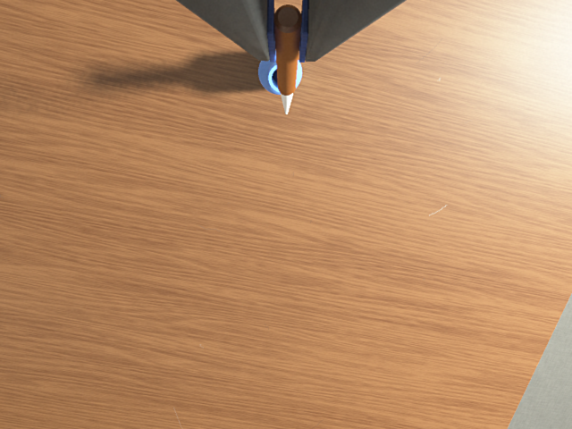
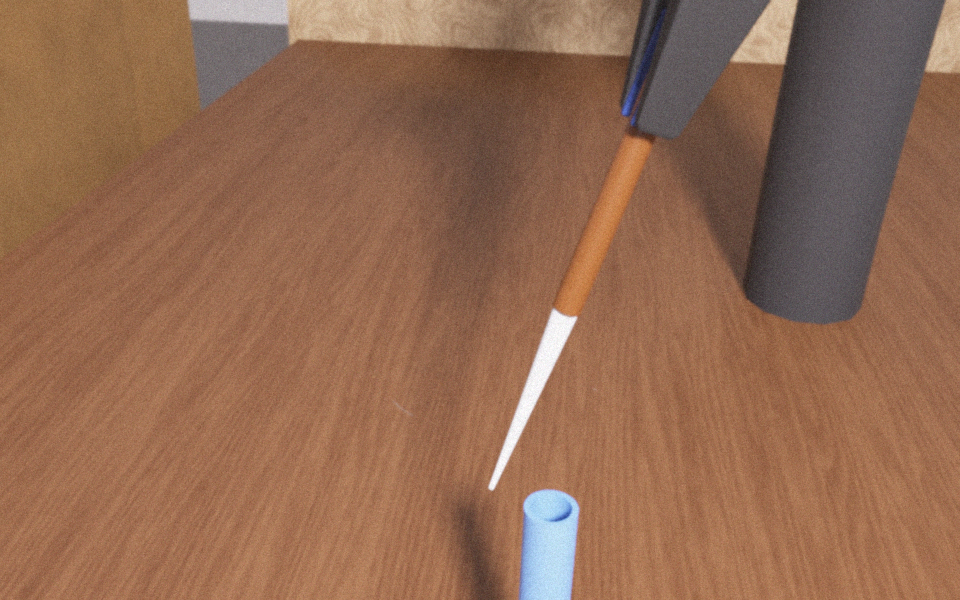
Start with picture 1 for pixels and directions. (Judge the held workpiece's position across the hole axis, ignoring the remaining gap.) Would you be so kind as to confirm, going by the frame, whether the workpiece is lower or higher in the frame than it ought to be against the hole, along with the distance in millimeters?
Lower, 15.6 mm
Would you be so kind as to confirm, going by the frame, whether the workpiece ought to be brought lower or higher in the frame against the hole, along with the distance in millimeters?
Higher, 15.6 mm
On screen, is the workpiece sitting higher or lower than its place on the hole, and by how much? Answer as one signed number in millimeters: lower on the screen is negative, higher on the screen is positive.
-15.6 mm
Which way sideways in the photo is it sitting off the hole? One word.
right
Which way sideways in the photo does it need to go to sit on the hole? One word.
left
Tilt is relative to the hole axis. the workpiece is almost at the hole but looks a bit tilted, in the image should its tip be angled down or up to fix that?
its tip should be angled up.
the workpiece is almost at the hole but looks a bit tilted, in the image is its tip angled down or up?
its tip is angled down.
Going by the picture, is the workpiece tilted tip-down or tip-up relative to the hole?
tip-down
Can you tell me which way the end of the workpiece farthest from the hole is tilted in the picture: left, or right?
Left
